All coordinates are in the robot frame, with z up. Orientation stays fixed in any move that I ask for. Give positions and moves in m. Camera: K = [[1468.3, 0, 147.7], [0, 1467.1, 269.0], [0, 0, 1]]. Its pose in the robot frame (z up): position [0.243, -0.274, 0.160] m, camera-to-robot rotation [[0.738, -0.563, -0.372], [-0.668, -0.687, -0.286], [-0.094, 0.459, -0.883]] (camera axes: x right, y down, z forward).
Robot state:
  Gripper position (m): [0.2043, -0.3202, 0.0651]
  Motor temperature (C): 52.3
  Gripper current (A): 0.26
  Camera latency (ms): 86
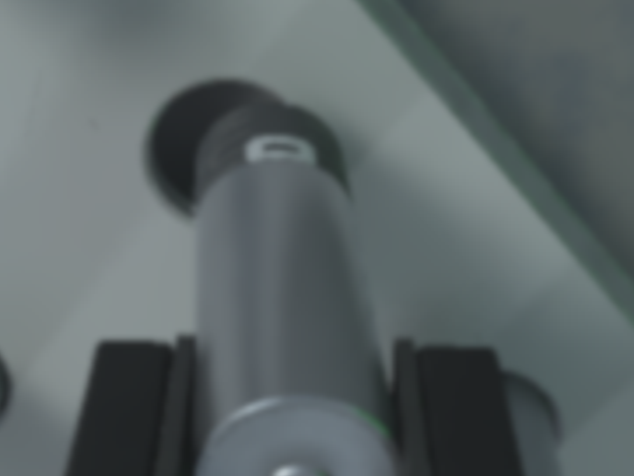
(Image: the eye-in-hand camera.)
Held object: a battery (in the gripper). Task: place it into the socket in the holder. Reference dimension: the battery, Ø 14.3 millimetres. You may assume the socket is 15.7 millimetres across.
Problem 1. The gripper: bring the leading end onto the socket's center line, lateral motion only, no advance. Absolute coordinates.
[0.2011, -0.3174, 0.0651]
